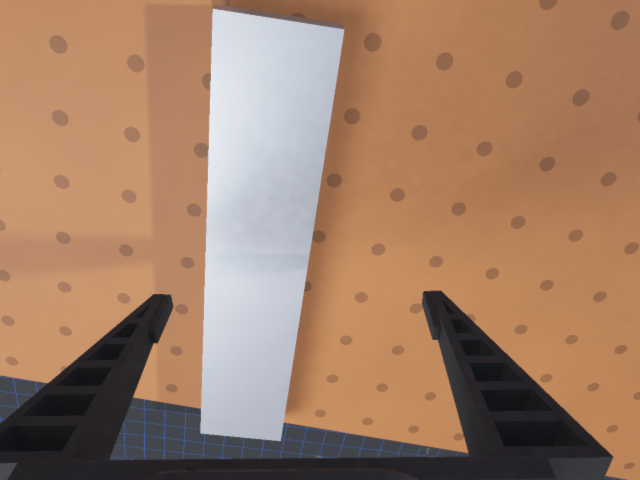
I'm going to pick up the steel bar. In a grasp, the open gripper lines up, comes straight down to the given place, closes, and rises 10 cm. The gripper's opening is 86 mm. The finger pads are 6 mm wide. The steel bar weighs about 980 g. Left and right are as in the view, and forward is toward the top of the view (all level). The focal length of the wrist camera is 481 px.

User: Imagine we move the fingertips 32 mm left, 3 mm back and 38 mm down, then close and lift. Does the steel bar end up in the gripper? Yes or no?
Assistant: Yes
